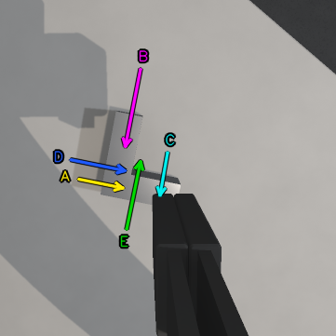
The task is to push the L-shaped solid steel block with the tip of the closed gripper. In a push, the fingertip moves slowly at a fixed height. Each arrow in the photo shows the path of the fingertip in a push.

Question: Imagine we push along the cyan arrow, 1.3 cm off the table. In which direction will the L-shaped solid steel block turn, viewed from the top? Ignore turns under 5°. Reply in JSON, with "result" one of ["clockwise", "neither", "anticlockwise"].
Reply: {"result": "clockwise"}
